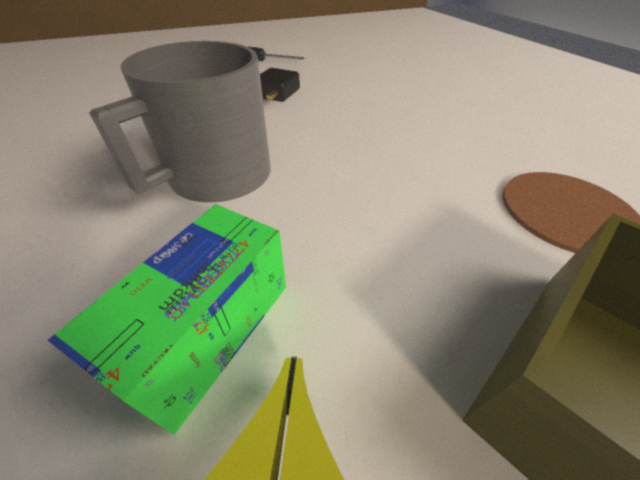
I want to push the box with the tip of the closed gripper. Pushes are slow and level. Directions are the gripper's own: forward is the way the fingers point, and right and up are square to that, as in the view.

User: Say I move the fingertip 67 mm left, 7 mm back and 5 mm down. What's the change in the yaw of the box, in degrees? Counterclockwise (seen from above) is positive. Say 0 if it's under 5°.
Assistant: -24

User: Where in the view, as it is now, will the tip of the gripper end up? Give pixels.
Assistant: (129, 385)

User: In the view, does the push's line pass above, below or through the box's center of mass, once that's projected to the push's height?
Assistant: Below it

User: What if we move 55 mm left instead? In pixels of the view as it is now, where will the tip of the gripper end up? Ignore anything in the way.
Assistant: (166, 366)

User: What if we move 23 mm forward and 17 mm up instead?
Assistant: (298, 308)
